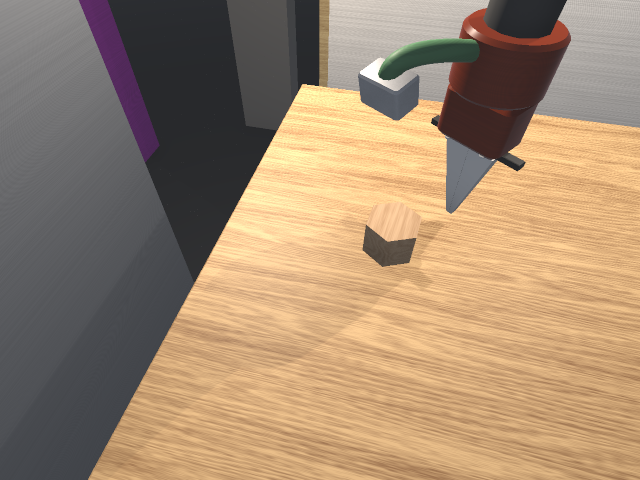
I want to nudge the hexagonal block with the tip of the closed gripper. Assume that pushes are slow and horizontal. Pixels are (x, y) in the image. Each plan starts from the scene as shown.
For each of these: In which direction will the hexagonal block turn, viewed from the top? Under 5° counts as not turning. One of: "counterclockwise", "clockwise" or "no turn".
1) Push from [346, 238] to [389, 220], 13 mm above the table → clockwise
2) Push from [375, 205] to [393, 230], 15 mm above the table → clockwise
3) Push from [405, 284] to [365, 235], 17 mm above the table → clockwise
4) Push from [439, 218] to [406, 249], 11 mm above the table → clockwise
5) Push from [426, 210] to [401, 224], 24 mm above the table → no turn
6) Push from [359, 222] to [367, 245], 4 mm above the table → counterclockwise
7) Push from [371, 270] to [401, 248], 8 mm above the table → counterclockwise
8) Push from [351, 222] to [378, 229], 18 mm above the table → no turn
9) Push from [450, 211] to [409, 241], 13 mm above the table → clockwise
